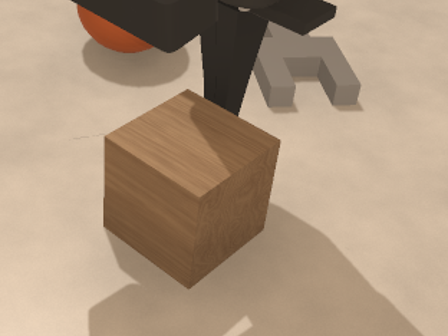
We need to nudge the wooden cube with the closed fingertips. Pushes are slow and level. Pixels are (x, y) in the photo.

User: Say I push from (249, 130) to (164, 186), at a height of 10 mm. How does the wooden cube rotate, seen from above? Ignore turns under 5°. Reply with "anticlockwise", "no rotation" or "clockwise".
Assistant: anticlockwise
